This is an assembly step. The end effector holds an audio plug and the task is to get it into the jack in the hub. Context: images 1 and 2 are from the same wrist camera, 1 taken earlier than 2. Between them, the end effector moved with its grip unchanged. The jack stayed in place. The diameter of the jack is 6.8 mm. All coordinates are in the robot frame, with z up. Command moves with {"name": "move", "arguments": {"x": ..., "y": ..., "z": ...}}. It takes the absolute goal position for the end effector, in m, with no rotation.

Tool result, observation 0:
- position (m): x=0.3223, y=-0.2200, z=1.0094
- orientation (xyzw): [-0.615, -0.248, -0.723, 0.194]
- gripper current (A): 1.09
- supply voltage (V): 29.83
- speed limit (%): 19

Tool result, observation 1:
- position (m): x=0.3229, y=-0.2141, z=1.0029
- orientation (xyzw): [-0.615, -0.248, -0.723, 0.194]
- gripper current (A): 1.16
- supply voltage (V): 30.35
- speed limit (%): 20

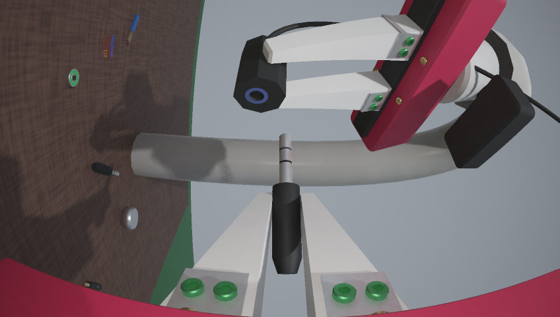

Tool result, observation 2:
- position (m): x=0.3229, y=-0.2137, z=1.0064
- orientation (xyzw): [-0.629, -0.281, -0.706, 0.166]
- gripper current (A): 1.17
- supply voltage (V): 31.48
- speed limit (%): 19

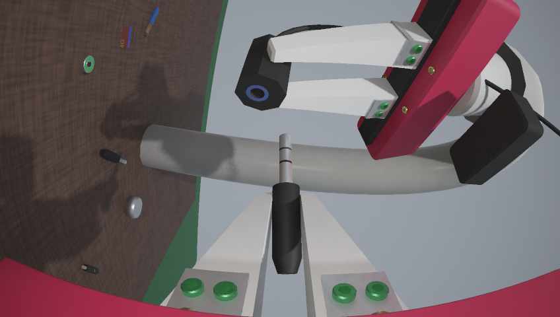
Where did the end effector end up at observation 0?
x=0.3223, y=-0.2200, z=1.0094
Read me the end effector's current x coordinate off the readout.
0.3229 m
